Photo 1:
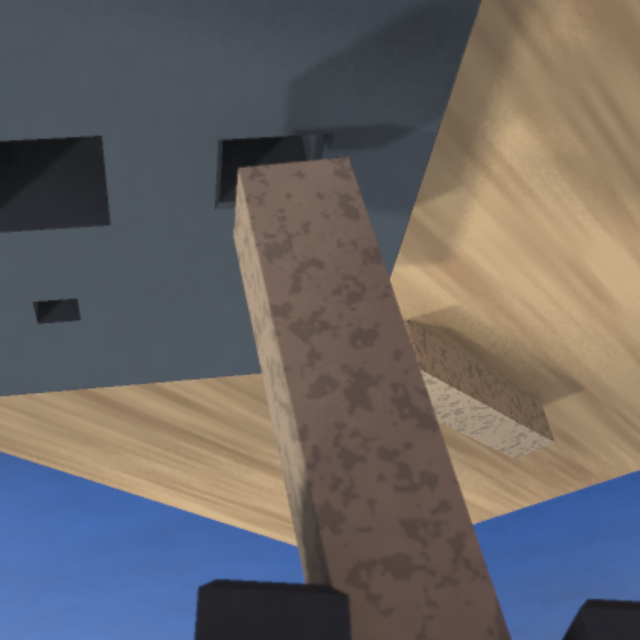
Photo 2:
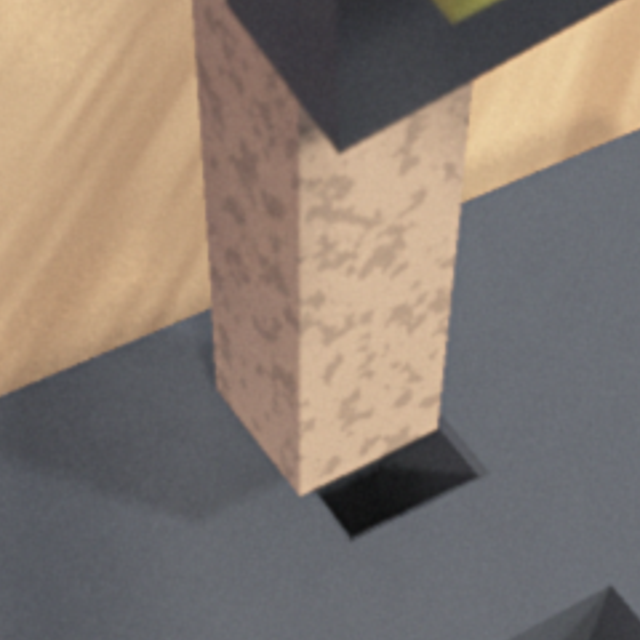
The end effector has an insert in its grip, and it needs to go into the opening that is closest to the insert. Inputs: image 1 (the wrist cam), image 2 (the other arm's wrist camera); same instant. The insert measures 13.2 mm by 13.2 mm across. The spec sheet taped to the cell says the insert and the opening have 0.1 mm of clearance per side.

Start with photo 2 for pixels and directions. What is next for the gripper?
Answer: Swing the insert's back end 3 degrees right, pivoting on its tip. Shift the insert 4 mm right and 3 mm farther from the camera. Then slide it straight in.
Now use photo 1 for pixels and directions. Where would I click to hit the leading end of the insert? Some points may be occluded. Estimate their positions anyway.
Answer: [288, 195]
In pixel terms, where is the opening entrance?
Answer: [271, 173]
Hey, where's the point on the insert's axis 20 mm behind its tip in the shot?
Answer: [326, 338]
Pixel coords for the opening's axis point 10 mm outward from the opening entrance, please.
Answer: [283, 235]
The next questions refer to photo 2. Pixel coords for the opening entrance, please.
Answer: [373, 448]
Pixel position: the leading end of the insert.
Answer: [325, 411]
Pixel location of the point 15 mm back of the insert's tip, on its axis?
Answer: [327, 283]
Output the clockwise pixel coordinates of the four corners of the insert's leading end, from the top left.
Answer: [224, 393], [347, 336], [429, 430], [301, 493]
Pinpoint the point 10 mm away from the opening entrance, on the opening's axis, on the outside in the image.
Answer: [384, 375]
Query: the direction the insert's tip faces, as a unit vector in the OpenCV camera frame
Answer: [0.02, 0.61, 0.79]
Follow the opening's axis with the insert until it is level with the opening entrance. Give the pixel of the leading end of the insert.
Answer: [319, 467]
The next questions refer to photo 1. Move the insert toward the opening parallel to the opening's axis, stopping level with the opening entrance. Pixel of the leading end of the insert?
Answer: [279, 147]
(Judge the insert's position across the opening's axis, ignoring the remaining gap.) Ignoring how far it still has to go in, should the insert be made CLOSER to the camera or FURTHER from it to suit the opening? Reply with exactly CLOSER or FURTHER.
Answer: FURTHER
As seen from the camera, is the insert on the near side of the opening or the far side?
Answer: near
